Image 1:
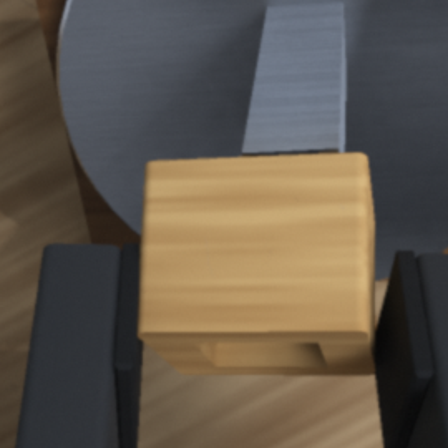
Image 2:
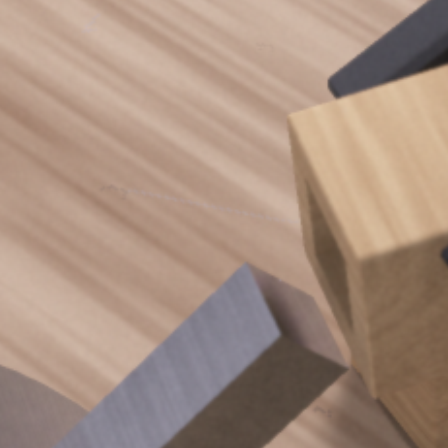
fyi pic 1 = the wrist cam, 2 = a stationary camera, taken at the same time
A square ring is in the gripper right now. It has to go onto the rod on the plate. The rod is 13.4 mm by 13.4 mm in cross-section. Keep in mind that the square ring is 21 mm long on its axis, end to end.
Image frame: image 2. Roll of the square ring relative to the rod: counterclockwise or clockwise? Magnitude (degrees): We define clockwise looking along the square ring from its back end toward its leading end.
counterclockwise, 1 degree
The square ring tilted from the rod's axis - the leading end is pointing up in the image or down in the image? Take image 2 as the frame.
up
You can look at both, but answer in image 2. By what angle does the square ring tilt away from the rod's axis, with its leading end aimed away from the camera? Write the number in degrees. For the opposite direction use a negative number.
-28
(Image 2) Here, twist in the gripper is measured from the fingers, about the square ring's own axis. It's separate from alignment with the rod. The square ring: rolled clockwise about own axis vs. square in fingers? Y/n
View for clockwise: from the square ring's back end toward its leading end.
no
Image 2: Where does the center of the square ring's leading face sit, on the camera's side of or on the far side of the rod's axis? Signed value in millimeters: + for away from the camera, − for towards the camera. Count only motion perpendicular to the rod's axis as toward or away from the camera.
-6
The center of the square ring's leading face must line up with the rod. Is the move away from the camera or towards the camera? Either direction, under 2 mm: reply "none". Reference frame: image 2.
away
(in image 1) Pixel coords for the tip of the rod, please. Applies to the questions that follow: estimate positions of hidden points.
(293, 191)
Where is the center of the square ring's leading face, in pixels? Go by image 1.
(267, 195)
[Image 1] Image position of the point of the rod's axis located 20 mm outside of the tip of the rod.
(285, 276)
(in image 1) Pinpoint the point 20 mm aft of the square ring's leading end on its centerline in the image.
(264, 345)
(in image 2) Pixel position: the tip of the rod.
(297, 315)
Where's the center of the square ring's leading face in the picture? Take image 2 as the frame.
(329, 257)
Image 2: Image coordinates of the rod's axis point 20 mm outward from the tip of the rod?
(407, 210)
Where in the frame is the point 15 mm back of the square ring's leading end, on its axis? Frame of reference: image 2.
(443, 221)
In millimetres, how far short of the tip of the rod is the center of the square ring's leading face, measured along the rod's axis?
10 mm
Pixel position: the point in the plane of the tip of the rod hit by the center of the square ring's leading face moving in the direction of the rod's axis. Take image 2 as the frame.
(272, 312)
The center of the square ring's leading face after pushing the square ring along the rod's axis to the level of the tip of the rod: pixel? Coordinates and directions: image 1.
(272, 154)
